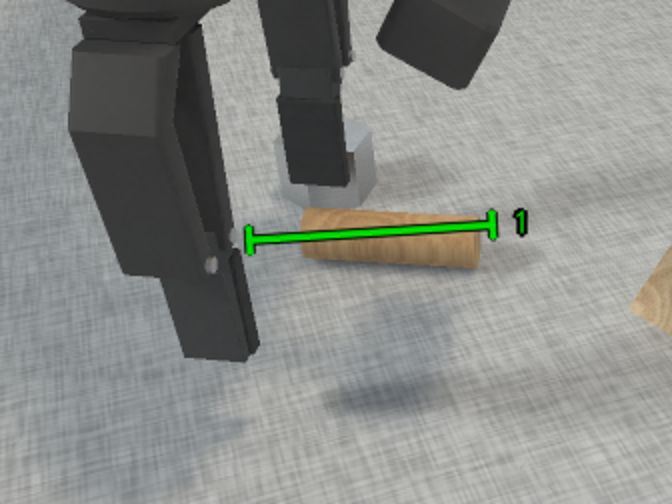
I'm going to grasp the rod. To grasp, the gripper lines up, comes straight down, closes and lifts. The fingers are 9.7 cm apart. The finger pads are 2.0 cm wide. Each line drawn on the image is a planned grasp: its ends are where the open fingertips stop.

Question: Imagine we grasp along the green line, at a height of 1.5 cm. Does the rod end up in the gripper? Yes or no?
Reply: Yes
